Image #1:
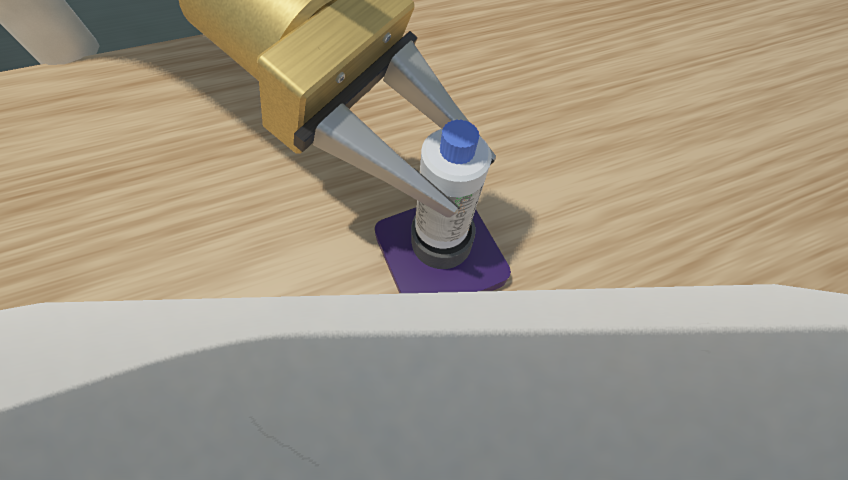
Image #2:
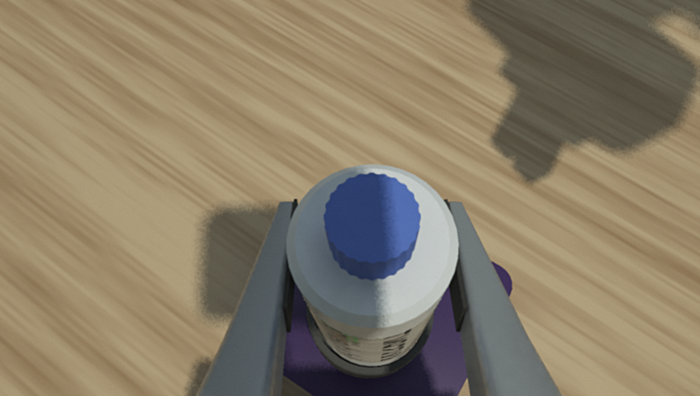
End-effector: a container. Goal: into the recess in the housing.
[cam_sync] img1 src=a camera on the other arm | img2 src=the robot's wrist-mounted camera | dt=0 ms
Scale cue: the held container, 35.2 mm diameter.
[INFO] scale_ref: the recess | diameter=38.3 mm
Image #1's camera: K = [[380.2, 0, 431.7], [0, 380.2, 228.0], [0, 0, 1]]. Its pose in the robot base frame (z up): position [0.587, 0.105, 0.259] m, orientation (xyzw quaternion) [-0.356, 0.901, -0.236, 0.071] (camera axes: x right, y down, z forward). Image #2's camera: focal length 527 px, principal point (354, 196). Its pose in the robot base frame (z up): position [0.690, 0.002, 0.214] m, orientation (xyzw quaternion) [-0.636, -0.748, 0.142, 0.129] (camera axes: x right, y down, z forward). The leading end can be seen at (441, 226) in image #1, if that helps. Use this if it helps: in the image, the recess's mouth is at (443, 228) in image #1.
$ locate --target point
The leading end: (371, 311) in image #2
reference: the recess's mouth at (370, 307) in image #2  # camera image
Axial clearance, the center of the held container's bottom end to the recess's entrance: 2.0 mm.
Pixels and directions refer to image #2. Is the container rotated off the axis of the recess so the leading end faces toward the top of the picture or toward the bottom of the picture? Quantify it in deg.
down, 1°
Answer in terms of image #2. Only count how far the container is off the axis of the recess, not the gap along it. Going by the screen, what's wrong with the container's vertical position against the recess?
It's low
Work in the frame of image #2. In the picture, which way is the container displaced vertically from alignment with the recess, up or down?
Down
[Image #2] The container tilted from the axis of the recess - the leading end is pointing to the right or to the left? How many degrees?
right, 2°
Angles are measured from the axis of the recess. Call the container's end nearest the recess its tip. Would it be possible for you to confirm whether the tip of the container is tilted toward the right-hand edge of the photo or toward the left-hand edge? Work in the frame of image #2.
It is tilted toward the right-hand edge.
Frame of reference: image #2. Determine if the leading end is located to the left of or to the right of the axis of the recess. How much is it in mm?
0 mm
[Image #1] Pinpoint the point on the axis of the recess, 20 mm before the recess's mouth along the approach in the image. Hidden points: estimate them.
(445, 212)
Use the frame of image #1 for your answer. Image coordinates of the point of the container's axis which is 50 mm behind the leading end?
(451, 180)
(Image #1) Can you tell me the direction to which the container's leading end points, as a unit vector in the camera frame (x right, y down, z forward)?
[-0.08, 0.49, 0.87]
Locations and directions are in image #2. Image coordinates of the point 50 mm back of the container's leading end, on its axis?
(371, 270)
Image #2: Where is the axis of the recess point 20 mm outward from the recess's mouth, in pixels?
(373, 295)
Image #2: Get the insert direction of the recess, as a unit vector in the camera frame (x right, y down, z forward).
[-0.01, 0.38, 0.93]
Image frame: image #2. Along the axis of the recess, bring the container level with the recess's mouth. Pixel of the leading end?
(371, 312)
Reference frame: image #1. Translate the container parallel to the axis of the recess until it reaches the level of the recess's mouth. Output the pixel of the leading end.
(441, 227)
